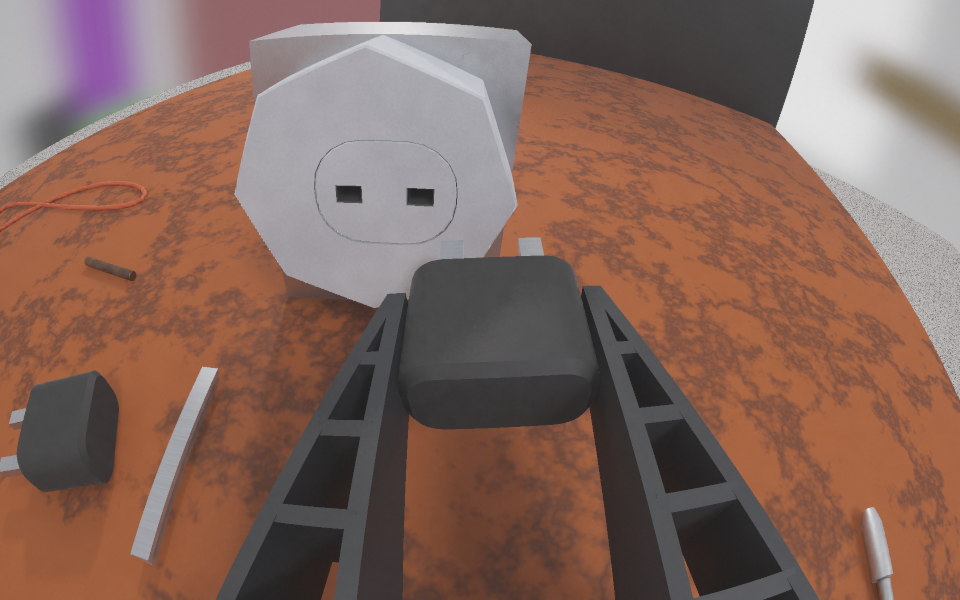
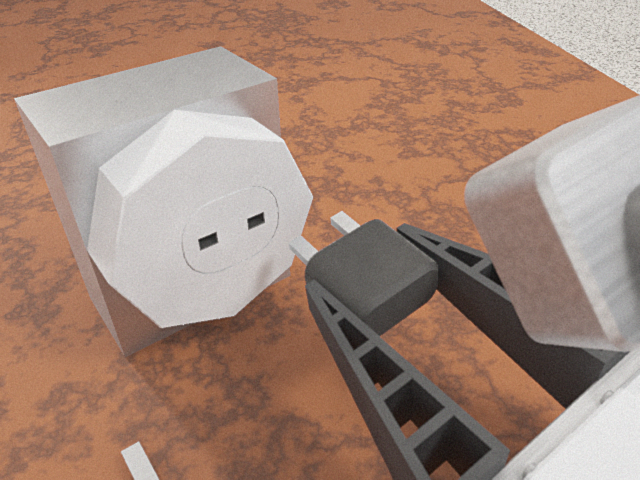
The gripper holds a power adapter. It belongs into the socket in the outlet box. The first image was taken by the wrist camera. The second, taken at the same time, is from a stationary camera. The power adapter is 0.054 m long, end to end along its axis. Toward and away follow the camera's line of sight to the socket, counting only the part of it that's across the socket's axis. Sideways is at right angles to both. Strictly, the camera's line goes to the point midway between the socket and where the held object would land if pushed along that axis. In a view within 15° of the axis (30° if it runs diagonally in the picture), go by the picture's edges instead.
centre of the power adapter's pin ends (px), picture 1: [490, 243]
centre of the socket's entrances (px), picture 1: [384, 195]
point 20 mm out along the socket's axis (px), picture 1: [371, 230]
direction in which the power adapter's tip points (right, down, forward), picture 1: [-0.03, -0.70, 0.72]
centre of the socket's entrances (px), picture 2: [232, 230]
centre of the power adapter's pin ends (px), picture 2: [315, 229]
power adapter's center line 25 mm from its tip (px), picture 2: [352, 261]
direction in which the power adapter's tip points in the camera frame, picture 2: [-0.59, -0.53, 0.60]
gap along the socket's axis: 11.7 mm
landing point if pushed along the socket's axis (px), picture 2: [299, 216]
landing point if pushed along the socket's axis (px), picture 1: [489, 222]

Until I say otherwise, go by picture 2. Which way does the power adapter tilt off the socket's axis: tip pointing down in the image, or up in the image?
up

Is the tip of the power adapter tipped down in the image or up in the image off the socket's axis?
up

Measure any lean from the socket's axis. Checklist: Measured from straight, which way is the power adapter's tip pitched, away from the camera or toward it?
The tip is pitched 3° toward the camera.

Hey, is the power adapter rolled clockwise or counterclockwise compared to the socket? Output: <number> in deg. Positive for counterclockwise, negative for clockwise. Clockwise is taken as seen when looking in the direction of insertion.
+8

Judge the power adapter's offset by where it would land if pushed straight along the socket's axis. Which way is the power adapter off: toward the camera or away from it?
Away from the camera, 23.9 mm.

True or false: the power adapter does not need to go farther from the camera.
True

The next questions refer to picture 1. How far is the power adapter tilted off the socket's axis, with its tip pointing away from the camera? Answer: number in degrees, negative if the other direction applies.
-3

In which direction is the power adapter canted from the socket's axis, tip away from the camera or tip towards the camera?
towards
